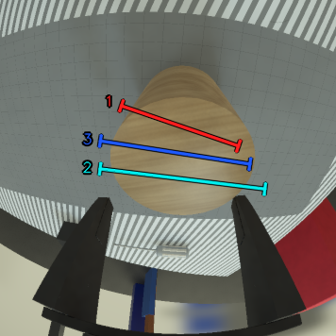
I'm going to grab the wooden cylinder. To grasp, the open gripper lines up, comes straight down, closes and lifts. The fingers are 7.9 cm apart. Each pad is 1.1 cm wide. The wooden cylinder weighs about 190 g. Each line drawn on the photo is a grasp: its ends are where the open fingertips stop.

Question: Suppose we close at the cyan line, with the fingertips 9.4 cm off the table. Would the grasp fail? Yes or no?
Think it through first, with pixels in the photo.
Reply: Open fingertips: [100, 168] and [264, 189]
Way in: clear.
Between the pads: nothing. They close 0.6 cm short of it.
Answer: Yes
